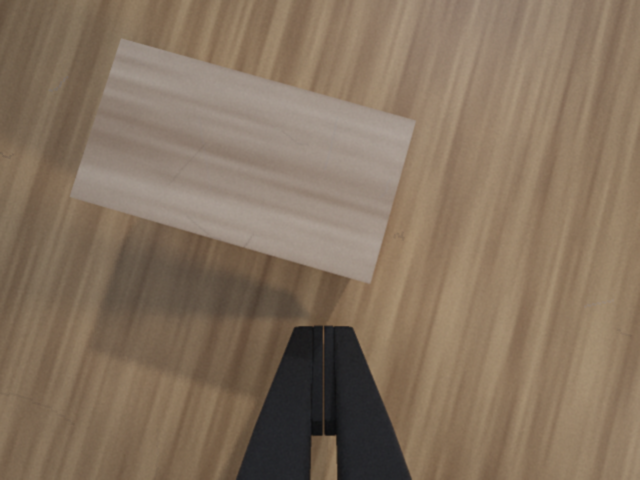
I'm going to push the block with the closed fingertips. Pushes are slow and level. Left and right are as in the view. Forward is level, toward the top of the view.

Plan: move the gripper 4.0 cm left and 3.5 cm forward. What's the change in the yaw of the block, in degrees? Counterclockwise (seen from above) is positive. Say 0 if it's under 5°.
-16

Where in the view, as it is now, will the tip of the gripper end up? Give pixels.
(174, 200)
